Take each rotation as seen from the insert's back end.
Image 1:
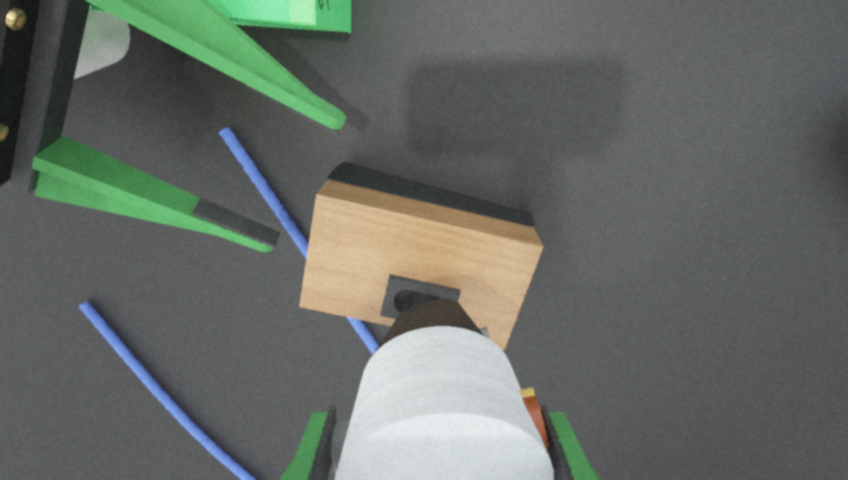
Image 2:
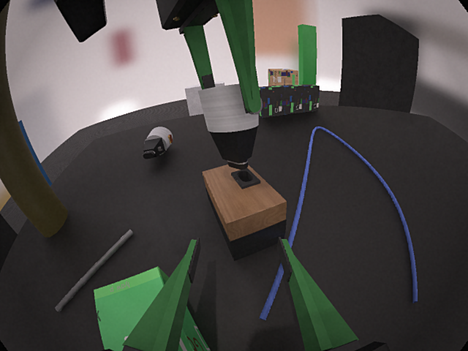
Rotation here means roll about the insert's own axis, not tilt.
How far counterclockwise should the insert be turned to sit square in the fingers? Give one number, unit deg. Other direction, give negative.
-12.9
